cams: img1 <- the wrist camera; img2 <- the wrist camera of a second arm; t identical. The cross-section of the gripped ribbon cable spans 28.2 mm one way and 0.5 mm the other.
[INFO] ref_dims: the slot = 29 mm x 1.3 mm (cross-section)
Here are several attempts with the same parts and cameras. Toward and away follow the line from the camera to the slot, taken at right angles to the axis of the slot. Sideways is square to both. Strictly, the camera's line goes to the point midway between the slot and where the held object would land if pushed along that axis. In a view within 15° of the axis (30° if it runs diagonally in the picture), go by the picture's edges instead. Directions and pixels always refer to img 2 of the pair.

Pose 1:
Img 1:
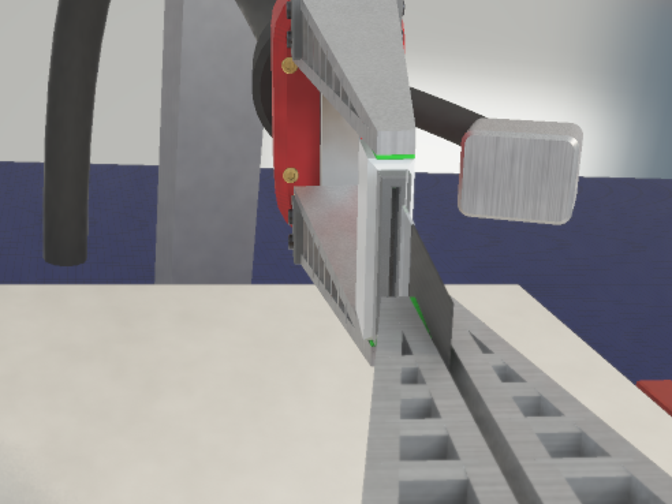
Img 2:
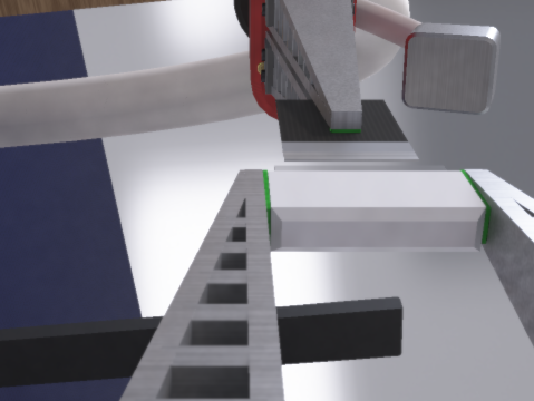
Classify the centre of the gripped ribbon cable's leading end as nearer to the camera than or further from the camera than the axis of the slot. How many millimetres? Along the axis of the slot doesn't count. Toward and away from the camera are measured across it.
0.0 mm

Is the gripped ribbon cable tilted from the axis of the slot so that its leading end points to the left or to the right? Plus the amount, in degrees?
0 deg
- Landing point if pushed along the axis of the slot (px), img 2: (357,177)

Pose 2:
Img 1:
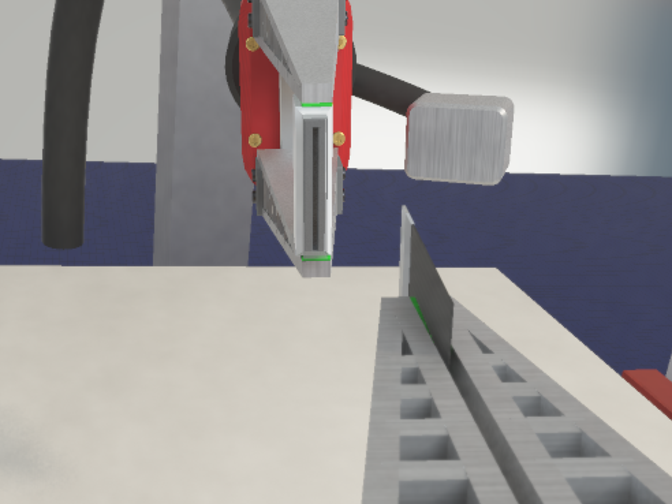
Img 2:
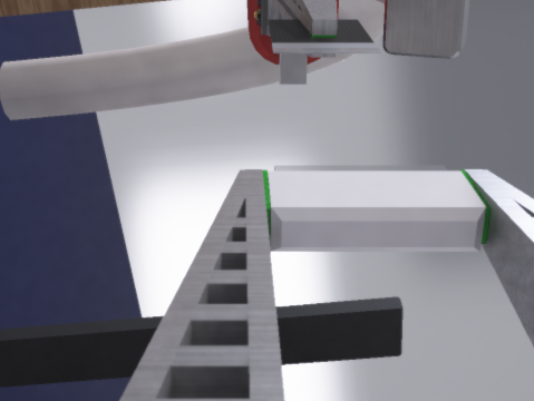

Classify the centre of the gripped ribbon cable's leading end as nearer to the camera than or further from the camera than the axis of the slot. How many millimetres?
Nearer, 10.6 mm

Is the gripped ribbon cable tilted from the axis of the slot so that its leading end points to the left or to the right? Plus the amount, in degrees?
0 deg
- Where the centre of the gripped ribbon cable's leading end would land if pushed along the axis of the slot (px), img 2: (358,123)

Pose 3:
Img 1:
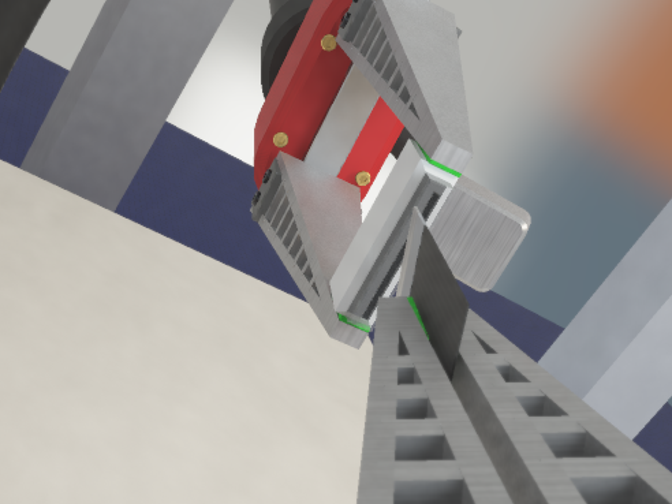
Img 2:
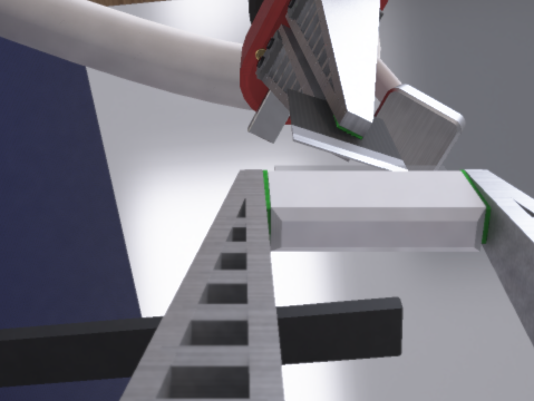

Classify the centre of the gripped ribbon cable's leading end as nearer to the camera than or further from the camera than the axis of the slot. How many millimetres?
Further, 4.9 mm

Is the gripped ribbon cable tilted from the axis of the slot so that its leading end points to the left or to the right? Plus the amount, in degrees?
Left, 1 deg
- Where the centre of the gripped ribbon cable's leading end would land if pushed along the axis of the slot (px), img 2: (366,198)
